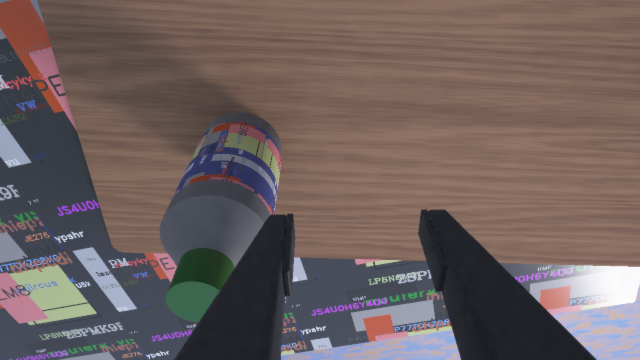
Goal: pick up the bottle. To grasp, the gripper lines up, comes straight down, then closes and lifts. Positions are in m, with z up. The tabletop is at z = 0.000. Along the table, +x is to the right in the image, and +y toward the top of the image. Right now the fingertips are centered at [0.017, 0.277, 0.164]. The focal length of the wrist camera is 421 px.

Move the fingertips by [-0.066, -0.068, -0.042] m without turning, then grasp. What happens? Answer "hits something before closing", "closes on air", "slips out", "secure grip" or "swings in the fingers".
secure grip

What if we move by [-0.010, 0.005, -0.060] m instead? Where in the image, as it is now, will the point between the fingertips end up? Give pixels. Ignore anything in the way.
[324, 128]

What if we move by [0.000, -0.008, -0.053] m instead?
[346, 162]

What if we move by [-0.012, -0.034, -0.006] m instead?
[321, 281]

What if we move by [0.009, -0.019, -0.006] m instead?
[377, 252]

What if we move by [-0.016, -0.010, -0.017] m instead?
[309, 215]

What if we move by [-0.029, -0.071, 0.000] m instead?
[280, 351]

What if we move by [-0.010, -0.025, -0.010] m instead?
[327, 256]

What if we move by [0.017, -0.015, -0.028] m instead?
[390, 207]
